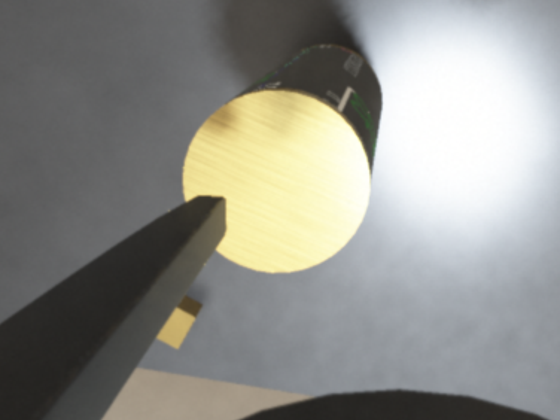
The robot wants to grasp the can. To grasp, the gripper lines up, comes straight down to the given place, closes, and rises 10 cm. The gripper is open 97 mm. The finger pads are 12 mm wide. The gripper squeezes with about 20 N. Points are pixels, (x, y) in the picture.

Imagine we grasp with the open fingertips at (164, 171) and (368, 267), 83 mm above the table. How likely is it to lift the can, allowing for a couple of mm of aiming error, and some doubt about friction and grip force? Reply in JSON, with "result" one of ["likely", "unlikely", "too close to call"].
{"result": "unlikely"}
